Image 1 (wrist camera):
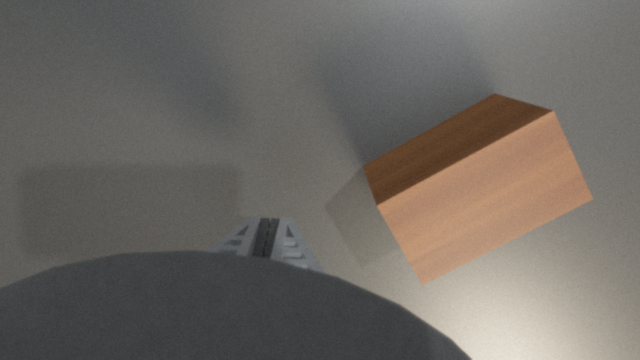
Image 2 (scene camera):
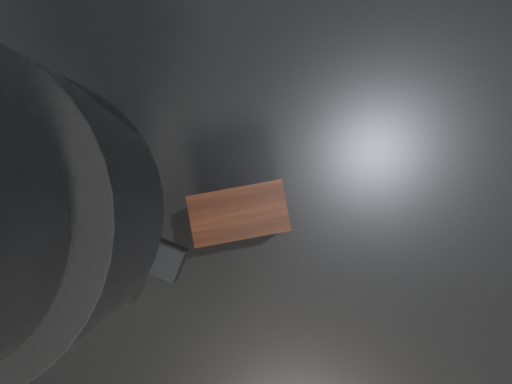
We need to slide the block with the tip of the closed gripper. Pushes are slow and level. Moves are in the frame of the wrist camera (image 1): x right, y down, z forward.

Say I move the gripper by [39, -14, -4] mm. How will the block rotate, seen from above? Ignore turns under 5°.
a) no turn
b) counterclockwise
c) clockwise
c

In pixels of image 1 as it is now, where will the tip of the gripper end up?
[428, 179]

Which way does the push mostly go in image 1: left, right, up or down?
right

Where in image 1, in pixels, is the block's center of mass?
[461, 180]

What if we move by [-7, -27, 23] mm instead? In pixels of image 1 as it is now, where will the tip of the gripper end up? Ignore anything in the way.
[255, 135]
